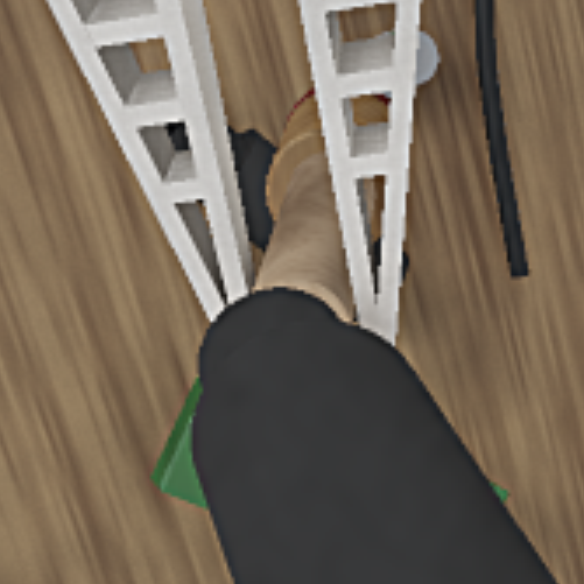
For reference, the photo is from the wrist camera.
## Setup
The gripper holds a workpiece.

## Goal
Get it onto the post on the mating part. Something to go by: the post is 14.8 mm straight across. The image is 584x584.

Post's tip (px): (296, 330)
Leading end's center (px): (274, 359)
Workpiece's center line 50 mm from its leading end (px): (372, 558)
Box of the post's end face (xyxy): [243, 279, 350, 379]
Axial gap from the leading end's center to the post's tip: 1.76 cm
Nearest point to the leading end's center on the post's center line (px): (283, 384)
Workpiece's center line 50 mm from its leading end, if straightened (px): (218, 562)
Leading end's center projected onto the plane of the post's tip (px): (288, 307)
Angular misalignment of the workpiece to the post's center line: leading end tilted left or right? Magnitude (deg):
Left, 17 degrees
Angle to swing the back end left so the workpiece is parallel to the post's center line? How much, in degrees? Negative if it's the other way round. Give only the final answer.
17
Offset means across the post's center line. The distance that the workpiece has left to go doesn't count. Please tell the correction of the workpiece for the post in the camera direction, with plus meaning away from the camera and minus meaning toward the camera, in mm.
+2.9 mm
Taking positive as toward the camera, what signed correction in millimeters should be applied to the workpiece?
-2.9 mm
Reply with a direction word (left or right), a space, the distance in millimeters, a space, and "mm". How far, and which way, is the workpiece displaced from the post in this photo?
left 1.9 mm
